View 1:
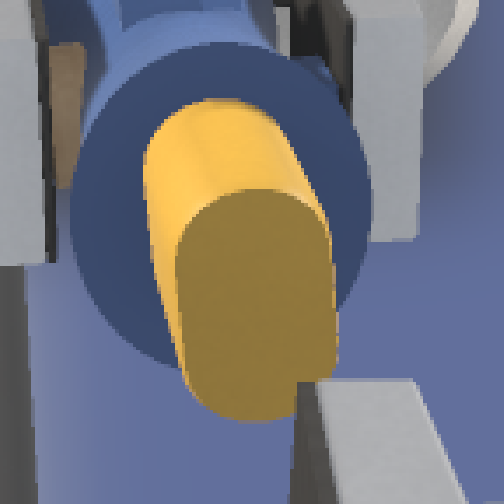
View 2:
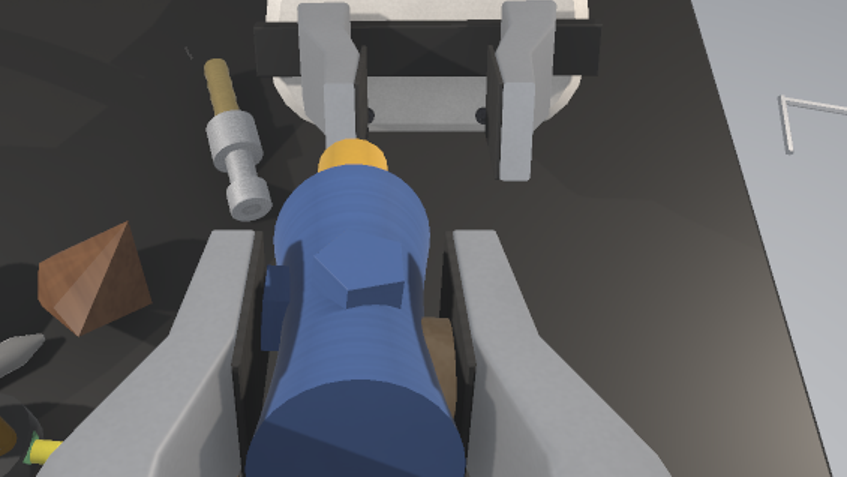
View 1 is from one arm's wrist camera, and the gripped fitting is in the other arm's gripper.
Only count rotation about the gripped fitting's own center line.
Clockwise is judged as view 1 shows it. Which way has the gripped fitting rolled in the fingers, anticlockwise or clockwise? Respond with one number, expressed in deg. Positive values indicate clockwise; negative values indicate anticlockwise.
-4.6
